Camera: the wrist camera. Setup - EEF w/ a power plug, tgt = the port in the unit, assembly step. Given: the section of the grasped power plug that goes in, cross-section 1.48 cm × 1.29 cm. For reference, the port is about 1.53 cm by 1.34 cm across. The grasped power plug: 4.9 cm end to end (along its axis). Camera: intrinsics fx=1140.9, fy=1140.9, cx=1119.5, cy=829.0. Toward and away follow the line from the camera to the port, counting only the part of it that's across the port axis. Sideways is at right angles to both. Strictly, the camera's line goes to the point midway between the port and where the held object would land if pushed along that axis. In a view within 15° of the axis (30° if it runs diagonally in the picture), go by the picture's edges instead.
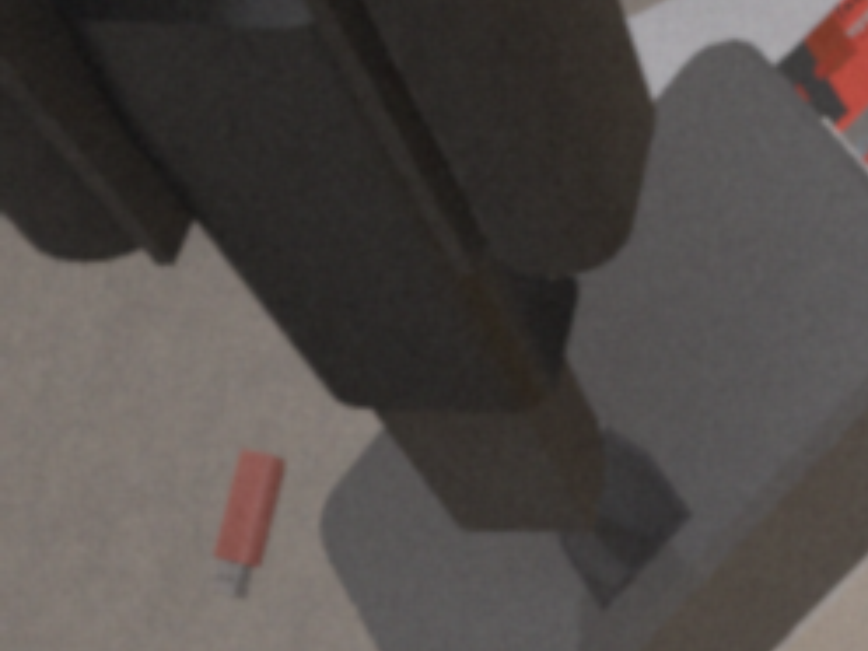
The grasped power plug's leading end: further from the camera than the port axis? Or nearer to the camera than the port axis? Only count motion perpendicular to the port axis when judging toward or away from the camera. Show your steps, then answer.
Tip at (542, 475), port at (611, 511)
Gap along the axis ≈ 11.5 mm
Pushed straight in, it lands at (626, 514)
Its miss has a component of 14.9 px nearer to the camera
Scale that way ≈ 6.67 px/mm
Offset = 14.9 / 6.67 = 2.2 mm
Final answer: Nearer
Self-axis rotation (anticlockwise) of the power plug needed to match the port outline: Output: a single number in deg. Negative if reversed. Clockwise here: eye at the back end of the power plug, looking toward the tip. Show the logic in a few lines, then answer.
Across its tip, its midline runs from (477, 474) to (605, 476)
Matched to the port, that would run from (481, 503) to (600, 448)
So it's rolled about 35° clockwise
Final answer: 35
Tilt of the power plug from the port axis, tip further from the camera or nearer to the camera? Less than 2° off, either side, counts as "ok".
Further
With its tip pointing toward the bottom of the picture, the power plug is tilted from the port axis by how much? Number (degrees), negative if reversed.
26
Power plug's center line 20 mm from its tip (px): (447, 317)
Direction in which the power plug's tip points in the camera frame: [-0.05, 0.40, 0.92]
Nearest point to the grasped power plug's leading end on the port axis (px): (526, 472)
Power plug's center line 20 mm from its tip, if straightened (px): (352, 387)
